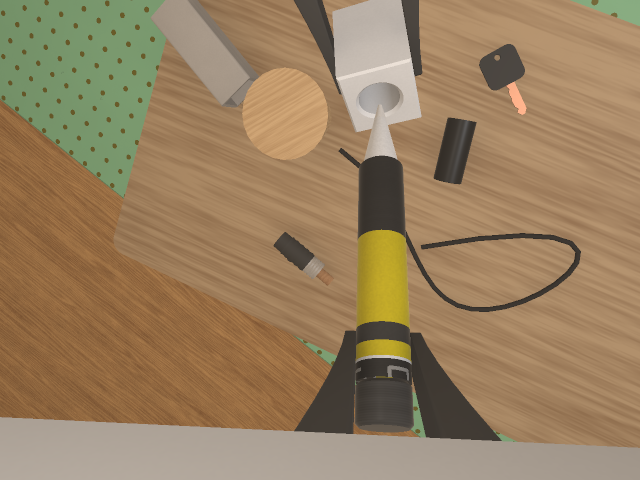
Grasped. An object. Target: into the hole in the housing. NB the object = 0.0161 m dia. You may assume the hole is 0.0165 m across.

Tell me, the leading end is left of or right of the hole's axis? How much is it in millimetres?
left, 0.1 mm
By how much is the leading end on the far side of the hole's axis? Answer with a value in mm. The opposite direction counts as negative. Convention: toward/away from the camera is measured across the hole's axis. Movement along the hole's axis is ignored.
0.2
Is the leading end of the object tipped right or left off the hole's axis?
right
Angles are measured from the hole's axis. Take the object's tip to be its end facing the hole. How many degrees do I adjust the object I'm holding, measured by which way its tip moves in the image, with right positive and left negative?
-4.2°
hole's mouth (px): (379, 101)
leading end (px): (379, 105)
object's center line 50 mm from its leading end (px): (381, 211)
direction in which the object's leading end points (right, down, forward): [0.05, -0.87, 0.49]
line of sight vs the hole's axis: 44.2°
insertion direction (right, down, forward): [-0.02, -0.87, 0.50]
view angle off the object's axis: 44.5°
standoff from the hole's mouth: 2.3 mm
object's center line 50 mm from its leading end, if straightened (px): (392, 210)
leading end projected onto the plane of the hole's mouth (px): (379, 101)
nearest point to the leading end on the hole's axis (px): (380, 105)
